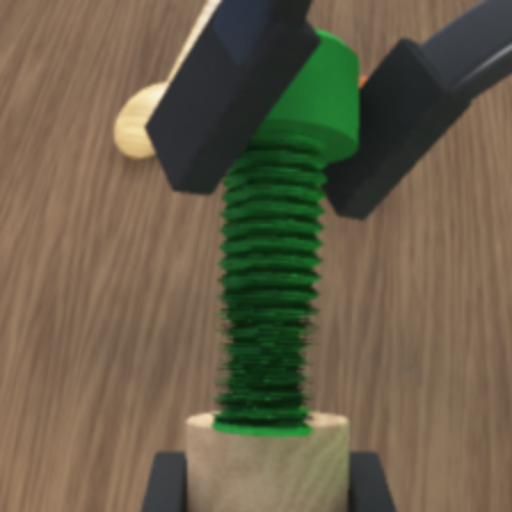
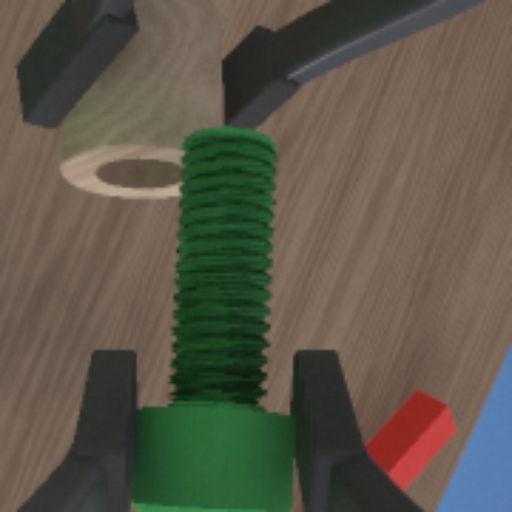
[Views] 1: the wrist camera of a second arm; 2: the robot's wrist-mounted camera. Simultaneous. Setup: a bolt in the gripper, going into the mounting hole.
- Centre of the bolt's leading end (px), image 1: (261, 431)
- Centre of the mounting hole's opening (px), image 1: (267, 418)
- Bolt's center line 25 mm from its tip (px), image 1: (270, 266)
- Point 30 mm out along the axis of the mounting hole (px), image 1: (268, 254)
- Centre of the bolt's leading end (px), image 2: (230, 143)
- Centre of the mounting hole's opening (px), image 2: (141, 174)
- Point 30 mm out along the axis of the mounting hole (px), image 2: (139, 336)
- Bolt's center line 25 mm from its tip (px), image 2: (222, 292)
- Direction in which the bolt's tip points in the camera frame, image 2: [0.06, -0.99, 0.15]
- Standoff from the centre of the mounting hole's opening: 1 mm
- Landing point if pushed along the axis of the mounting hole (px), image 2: (230, 140)
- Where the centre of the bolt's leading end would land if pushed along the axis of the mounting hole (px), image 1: (261, 435)

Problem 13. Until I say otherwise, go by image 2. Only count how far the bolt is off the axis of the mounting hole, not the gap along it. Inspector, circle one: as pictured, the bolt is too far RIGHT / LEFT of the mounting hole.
Right

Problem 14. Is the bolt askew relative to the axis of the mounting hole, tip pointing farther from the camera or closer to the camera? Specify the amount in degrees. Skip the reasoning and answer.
1 degree farther

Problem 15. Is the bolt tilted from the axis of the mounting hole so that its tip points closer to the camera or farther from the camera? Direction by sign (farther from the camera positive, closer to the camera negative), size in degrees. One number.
1

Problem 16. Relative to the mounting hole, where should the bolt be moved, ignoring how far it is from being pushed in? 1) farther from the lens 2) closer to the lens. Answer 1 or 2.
1

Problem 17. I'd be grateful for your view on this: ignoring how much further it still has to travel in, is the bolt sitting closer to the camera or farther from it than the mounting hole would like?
closer

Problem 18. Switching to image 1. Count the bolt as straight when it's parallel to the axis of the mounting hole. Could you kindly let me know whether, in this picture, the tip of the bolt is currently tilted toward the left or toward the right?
The tip is tilted toward the left.

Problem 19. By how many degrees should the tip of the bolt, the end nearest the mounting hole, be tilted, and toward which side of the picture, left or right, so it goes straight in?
3° to the right
